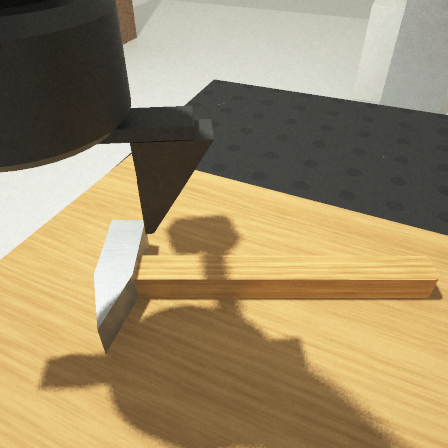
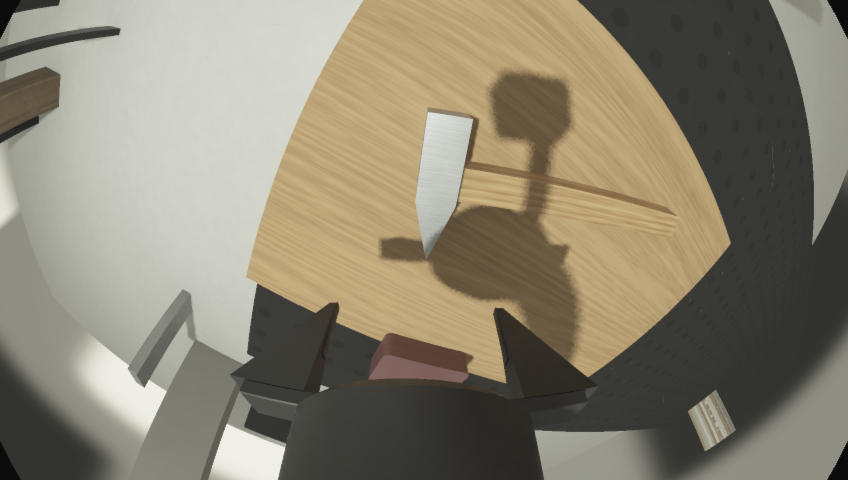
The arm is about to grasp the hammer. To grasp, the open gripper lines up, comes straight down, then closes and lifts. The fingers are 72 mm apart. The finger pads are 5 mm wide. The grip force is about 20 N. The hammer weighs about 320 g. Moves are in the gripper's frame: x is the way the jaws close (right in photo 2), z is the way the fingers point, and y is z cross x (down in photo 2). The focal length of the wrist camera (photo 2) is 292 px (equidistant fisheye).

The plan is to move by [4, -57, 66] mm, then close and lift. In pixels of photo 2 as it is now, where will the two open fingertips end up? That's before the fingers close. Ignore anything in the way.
[365, 144] and [493, 149]

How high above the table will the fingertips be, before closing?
12 mm

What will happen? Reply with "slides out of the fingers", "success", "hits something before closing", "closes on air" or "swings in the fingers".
success

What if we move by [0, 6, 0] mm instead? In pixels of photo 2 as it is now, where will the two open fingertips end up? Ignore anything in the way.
[341, 314] and [491, 319]

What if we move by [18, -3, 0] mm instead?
[377, 302] and [531, 304]

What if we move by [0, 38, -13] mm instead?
[346, 373] and [482, 377]

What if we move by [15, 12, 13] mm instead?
[376, 306] and [512, 308]

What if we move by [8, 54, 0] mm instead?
[367, 369] and [488, 371]

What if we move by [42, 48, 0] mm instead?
[426, 366] and [543, 362]

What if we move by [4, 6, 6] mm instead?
[351, 305] and [497, 309]

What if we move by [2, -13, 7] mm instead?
[342, 275] and [500, 281]
